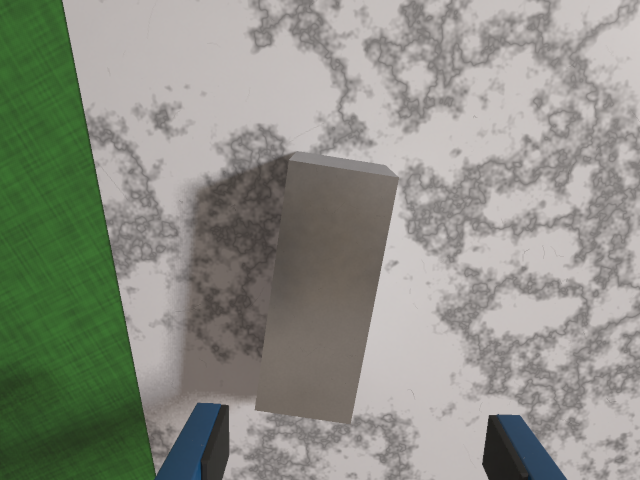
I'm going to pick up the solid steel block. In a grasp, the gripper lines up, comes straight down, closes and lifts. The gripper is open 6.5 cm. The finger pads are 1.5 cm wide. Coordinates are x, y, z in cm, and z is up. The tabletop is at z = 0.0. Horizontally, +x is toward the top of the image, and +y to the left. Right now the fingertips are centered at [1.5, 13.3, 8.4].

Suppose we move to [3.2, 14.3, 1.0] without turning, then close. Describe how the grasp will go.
It's held firmly, and lifts cleanly.

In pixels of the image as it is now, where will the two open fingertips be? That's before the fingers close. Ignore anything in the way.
[241, 272] and [406, 278]

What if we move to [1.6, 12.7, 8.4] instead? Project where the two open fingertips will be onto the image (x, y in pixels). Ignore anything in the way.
[256, 424] and [512, 434]

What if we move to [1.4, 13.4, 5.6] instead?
[245, 374] and [454, 382]

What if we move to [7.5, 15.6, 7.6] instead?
[131, 191] and [400, 200]
